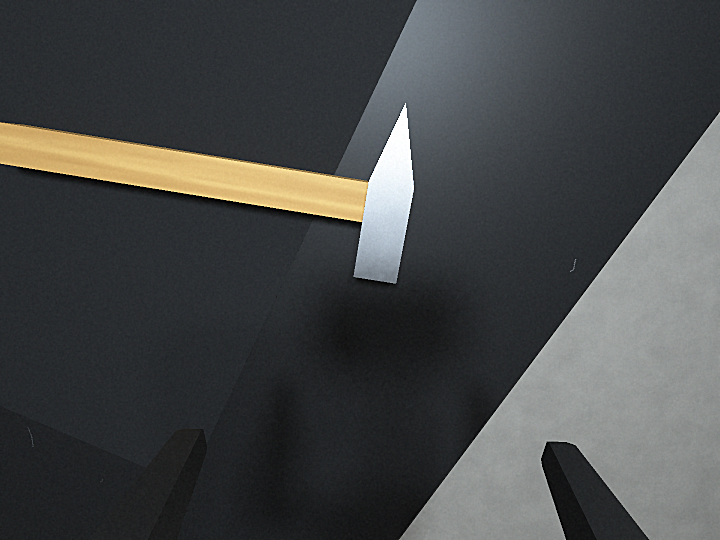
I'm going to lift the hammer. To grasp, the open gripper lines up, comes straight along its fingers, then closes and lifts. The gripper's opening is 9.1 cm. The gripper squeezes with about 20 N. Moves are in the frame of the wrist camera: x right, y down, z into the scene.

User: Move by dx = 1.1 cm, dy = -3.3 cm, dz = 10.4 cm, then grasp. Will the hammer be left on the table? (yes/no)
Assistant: yes
